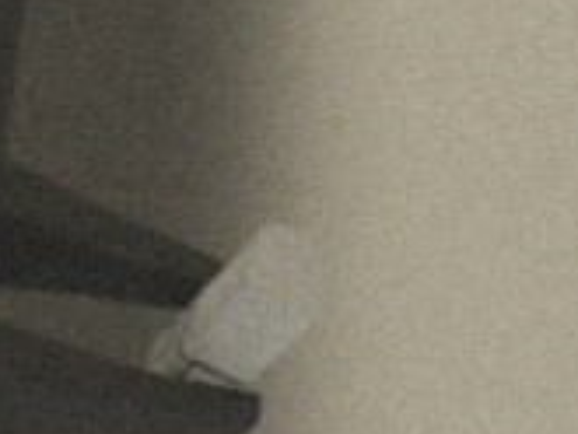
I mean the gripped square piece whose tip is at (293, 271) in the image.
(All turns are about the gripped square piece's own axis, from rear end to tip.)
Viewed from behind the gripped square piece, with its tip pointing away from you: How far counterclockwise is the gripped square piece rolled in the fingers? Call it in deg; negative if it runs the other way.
16
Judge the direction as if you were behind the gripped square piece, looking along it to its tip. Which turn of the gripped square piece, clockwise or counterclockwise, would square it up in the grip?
Clockwise
